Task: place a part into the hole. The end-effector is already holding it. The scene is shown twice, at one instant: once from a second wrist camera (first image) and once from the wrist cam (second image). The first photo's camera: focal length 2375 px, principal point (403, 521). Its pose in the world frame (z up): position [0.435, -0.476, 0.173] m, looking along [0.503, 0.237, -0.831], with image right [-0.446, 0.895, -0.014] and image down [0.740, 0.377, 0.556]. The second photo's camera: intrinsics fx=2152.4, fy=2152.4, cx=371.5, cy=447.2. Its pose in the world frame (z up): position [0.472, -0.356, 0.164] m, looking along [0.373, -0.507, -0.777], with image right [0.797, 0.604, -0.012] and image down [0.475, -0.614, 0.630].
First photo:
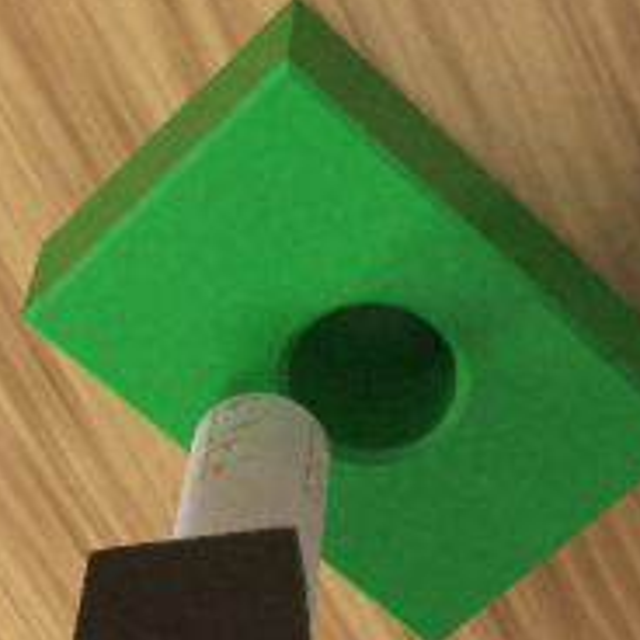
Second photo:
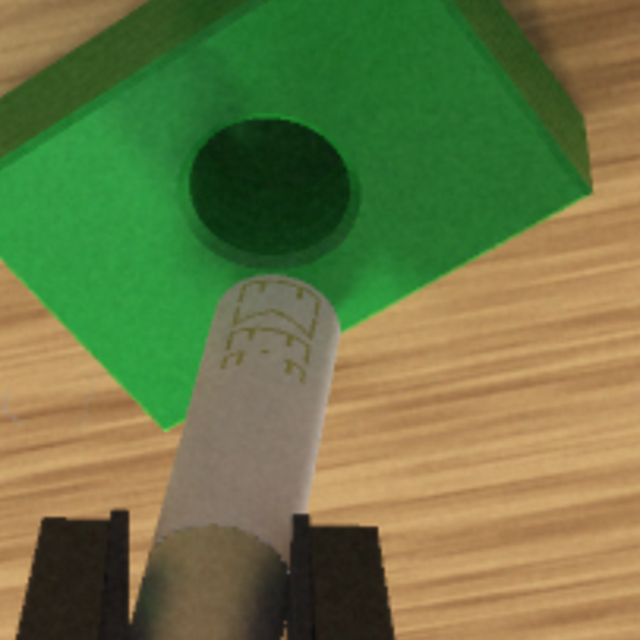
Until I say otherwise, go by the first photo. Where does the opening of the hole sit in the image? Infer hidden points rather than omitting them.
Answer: (372, 383)
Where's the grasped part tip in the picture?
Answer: (261, 452)
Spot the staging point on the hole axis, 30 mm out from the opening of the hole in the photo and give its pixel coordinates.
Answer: (360, 610)
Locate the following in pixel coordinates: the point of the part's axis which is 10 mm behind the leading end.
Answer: (251, 515)
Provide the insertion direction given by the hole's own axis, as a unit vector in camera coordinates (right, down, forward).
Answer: [0.01, -0.56, 0.83]
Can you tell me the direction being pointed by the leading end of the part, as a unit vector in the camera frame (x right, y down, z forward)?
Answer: [0.02, -0.48, 0.88]
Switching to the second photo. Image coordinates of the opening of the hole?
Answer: (269, 194)
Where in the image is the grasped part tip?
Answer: (277, 325)
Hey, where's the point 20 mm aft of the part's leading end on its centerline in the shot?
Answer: (242, 477)
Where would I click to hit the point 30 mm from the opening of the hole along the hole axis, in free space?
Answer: (248, 420)
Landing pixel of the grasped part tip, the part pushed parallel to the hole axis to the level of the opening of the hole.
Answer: (280, 280)
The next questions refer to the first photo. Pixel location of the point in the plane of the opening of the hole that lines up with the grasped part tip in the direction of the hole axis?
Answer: (266, 408)
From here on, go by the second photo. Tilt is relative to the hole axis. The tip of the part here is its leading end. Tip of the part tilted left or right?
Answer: Right
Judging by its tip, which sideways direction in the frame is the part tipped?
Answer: Right
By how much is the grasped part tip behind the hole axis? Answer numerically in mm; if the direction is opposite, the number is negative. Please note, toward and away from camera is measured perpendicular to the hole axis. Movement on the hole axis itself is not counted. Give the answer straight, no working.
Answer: +8.5
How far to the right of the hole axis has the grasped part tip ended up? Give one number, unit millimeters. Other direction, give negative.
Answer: +1.6
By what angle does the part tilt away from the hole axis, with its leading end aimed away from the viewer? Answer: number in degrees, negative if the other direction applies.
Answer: 0
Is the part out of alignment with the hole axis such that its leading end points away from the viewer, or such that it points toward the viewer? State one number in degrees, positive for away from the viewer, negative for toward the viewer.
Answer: 0
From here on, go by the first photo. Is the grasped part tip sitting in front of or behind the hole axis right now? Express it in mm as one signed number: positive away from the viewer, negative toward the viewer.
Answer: +3.1
